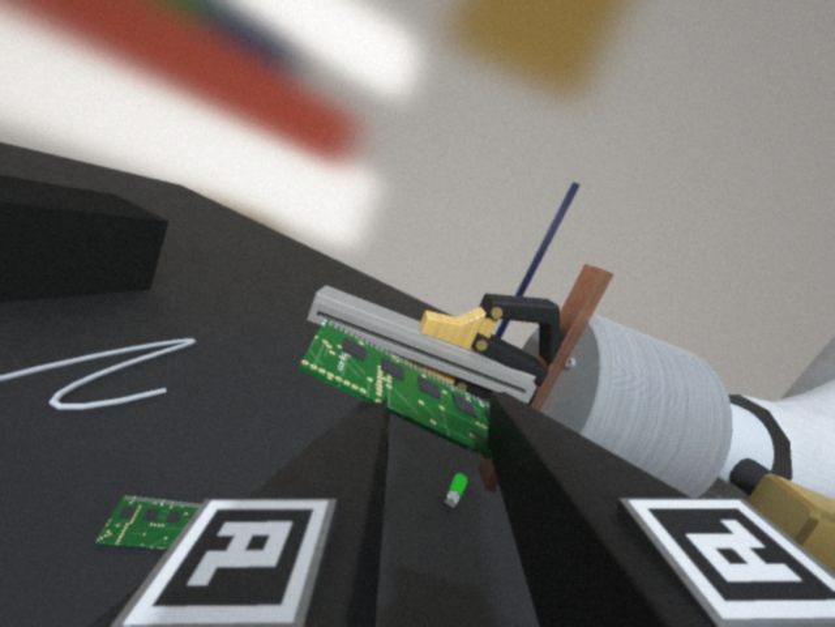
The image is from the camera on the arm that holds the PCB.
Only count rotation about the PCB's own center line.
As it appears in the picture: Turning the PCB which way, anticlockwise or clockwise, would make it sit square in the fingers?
Anticlockwise
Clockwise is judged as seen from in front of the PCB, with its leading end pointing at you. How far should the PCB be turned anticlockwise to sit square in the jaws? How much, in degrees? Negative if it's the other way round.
-30.0
